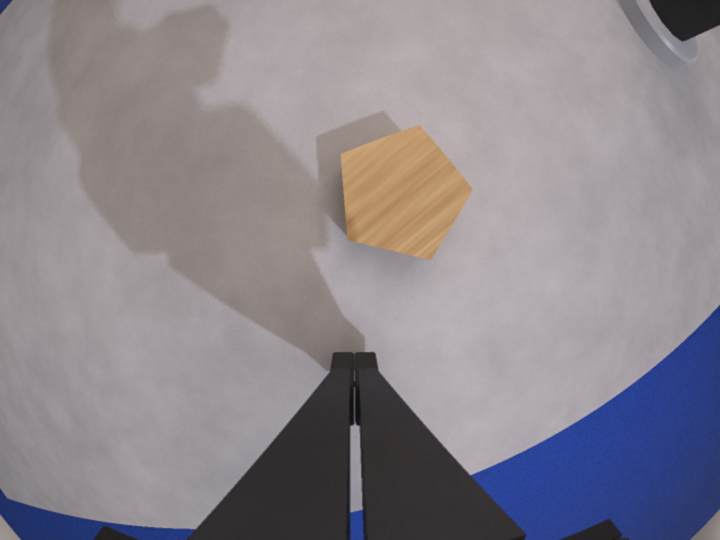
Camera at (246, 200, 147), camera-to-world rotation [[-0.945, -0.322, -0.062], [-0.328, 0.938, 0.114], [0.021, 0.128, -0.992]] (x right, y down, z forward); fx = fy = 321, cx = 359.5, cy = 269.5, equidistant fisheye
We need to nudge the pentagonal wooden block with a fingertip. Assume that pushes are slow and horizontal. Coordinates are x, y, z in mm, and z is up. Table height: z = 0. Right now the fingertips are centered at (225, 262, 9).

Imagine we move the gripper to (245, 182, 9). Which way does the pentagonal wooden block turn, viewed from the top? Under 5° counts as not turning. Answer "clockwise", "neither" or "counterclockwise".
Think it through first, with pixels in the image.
The push goes from (354, 370) to (370, 189).
In the image, it goes mostly up.
The center of mass is at (399, 195).
The push's line passes left of the center of mass.
Pushing up, left of the center of mass, turns it clockwise.
Answer: clockwise

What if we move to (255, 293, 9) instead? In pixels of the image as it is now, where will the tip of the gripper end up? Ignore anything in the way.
(275, 403)

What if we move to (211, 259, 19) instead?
(386, 382)

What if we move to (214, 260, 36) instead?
(382, 401)

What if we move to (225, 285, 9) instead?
(338, 410)
